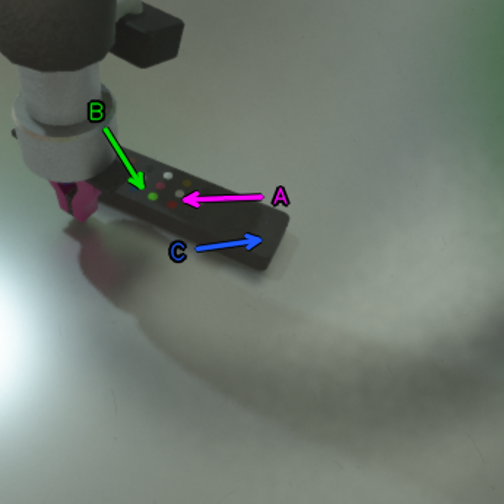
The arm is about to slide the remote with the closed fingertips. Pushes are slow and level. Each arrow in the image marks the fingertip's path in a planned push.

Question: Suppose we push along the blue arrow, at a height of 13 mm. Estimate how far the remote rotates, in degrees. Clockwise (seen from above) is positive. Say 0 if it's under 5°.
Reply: -14
